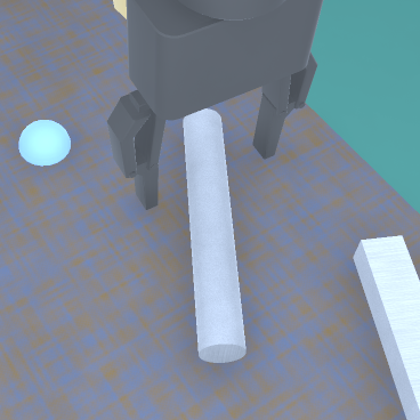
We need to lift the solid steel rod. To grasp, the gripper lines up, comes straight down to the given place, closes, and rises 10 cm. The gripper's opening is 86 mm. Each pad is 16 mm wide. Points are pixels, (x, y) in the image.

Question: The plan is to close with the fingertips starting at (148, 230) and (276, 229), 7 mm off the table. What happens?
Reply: It's held firmly, and lifts cleanly.
